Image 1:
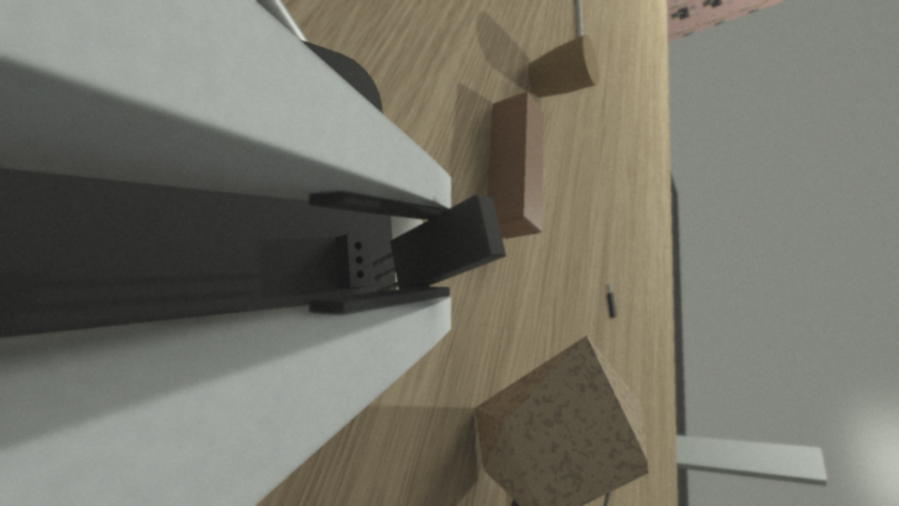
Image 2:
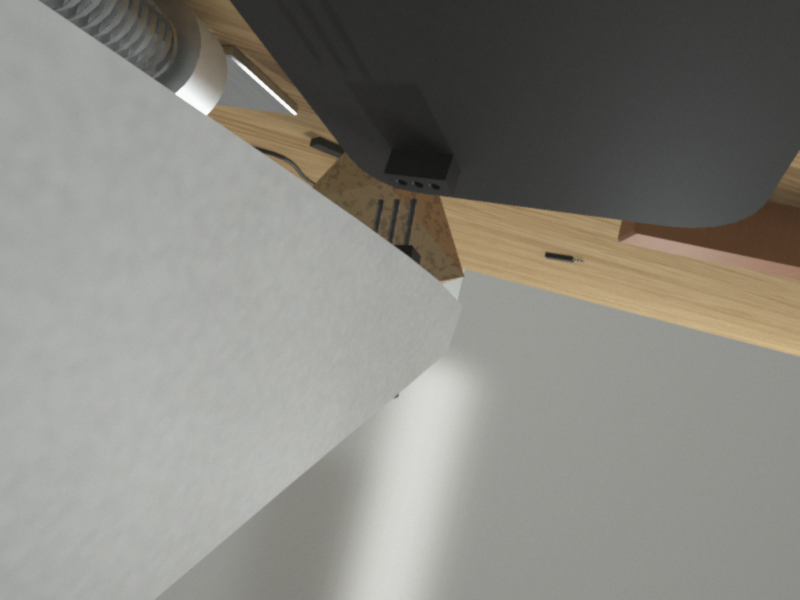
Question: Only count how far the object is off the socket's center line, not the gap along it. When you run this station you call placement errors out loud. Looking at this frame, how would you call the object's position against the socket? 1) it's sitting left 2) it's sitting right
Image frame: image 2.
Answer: 1
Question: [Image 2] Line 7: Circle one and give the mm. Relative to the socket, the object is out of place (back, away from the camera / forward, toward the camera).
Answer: Back, away from the camera, 3.5 mm
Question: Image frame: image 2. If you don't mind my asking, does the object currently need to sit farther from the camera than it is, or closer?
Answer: closer
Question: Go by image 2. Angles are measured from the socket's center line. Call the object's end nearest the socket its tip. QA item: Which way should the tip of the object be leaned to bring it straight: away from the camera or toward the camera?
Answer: The tip should be leaned 4.4° toward the camera.
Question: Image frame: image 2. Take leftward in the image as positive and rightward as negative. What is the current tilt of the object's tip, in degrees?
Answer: 8.3°
